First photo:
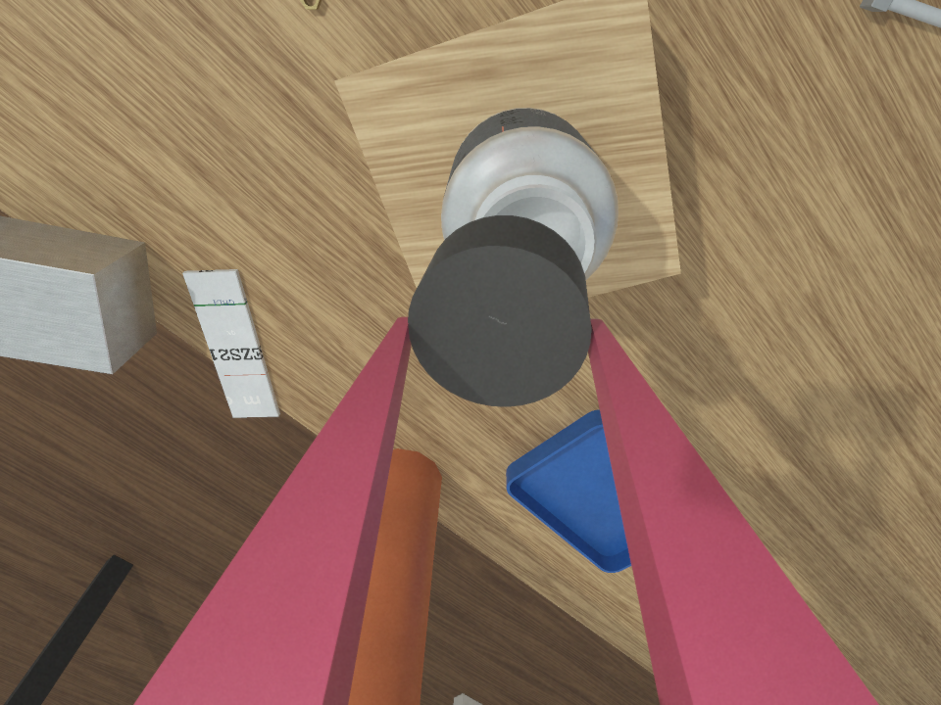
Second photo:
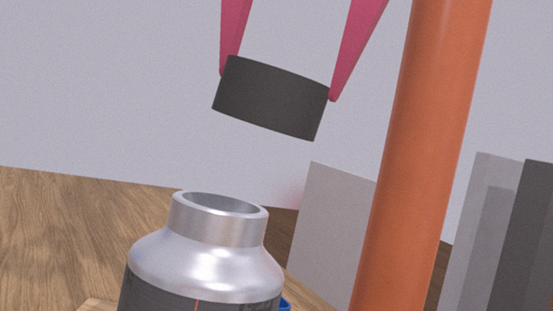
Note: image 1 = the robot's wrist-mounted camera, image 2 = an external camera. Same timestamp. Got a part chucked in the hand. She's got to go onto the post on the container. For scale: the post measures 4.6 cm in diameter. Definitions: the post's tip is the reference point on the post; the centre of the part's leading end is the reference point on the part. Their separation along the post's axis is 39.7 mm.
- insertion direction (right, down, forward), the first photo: [0.02, -0.51, 0.86]
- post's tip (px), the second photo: (221,202)
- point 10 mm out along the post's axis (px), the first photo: (536,257)
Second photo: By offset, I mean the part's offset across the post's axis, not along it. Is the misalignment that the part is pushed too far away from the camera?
No
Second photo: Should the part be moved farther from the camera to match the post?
Yes
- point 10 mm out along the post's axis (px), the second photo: (226,181)
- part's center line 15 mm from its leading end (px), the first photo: (500,316)
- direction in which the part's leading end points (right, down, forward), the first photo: [0.12, -0.51, 0.85]
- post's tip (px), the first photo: (534,247)
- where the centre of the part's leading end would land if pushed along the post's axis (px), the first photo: (502,247)
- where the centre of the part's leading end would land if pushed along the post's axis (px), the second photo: (244,208)
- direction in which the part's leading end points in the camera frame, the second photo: [-0.31, 0.95, 0.09]
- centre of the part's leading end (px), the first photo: (505,293)
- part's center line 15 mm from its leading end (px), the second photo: (272,93)
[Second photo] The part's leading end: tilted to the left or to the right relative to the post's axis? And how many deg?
6° left
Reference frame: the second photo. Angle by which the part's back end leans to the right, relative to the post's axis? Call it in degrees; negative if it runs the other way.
6
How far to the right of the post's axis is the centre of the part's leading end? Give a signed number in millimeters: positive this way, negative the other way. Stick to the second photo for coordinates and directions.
11.1
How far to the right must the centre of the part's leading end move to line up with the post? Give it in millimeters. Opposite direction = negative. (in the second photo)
-11.1
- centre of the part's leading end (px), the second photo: (262,125)
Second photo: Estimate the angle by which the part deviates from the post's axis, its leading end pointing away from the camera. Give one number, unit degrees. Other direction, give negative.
2
